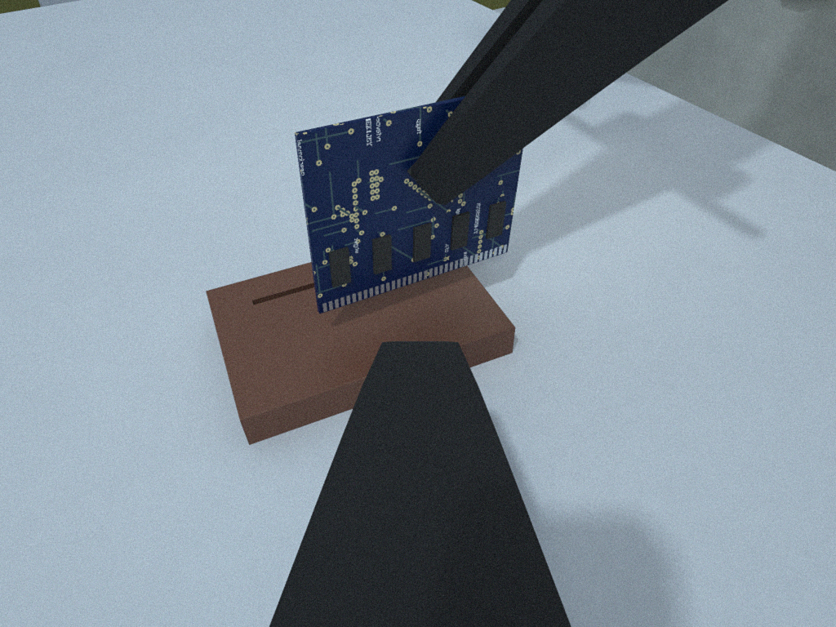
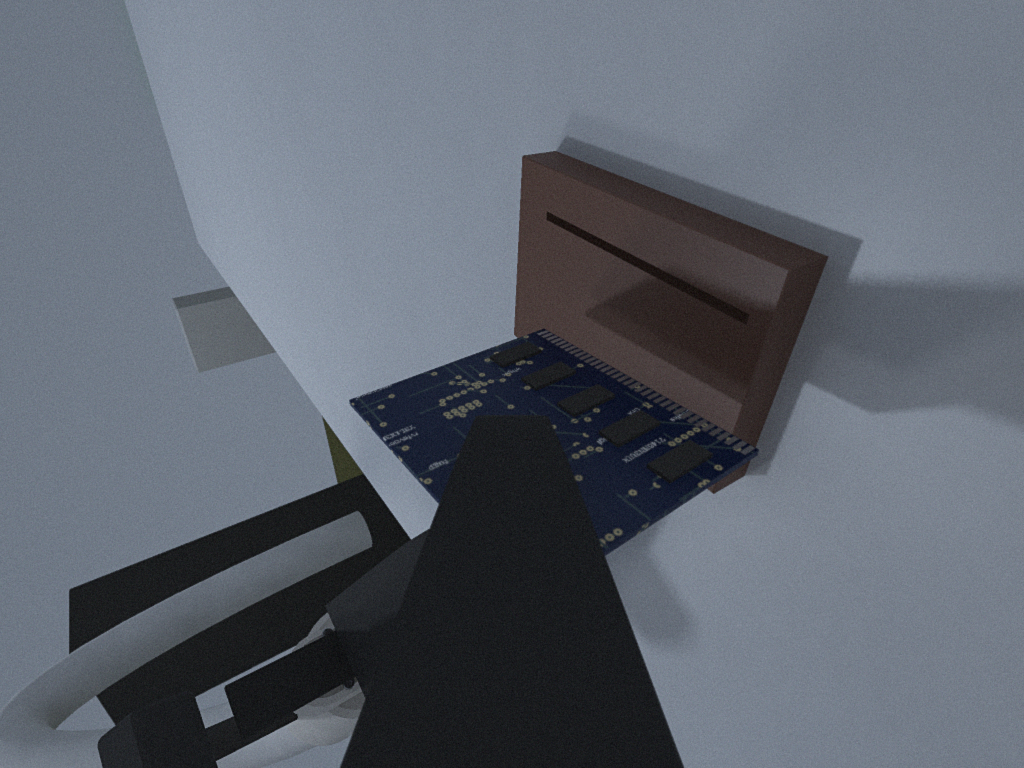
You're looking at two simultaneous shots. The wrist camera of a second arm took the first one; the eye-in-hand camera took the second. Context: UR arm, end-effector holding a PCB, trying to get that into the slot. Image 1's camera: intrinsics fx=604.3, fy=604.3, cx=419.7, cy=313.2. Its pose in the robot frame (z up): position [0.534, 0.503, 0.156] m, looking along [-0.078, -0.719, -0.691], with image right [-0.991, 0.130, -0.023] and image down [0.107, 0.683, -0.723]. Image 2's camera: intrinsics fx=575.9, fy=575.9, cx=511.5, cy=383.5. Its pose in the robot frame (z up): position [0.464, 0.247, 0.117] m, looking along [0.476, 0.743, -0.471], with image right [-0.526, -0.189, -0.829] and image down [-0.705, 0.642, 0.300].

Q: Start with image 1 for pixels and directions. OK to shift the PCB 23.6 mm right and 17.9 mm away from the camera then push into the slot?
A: No. That move goes the wrong way. Swing the PCB's rear end 3 degrees left, pivoting on its leading end. Roll it 5 degrees clockwise, as seen from its rear end. Move the PCB 23.6 mm left and 17.9 mm away from the camera. Then guide it straight in.
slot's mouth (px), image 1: (350, 274)
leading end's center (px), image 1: (418, 280)
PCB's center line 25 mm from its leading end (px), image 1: (419, 218)
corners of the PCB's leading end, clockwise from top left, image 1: (322, 310), (501, 251), (504, 253), (323, 313)
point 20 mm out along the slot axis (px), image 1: (344, 230)
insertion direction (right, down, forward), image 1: [0.02, 0.72, 0.69]
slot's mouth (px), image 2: (630, 259)
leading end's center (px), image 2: (633, 381)
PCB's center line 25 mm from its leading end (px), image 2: (558, 416)
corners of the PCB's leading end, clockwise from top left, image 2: (547, 329), (753, 445), (752, 451), (547, 334)
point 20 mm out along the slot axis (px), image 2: (569, 275)
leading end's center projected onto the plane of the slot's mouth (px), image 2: (661, 369)
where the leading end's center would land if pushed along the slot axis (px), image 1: (418, 302)
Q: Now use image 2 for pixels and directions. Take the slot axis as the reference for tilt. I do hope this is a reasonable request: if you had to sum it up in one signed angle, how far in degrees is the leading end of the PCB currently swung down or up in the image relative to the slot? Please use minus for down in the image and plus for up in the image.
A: +2°
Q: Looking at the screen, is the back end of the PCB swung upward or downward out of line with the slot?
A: downward
